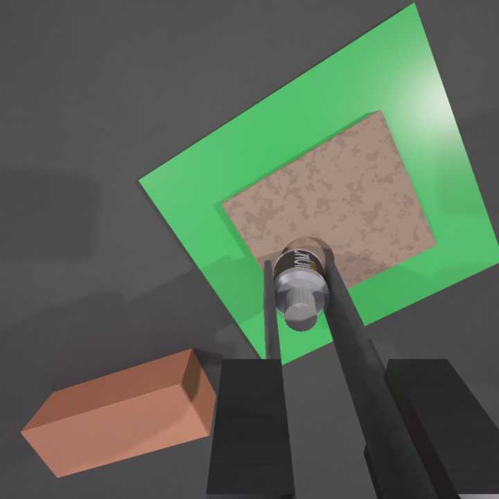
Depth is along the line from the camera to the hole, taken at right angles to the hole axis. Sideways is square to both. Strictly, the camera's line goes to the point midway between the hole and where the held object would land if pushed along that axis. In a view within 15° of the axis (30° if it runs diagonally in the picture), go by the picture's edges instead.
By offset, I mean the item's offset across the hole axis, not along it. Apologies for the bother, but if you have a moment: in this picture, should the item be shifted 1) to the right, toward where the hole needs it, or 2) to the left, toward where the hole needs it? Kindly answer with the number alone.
1
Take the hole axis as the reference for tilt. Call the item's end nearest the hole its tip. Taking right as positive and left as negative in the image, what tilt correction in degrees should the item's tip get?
-6°
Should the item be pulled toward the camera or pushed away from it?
pulled
